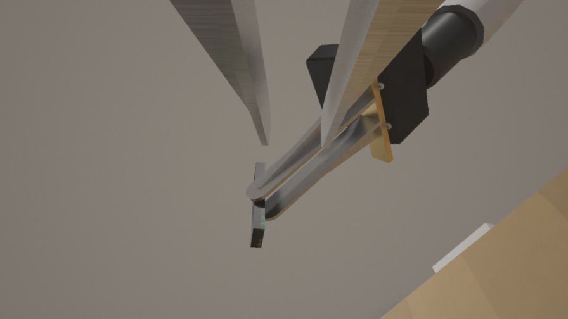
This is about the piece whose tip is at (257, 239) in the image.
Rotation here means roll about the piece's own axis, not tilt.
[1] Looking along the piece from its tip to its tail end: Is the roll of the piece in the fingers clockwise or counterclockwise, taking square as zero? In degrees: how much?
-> Clockwise, 31°
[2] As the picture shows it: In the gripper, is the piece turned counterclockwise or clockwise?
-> Clockwise
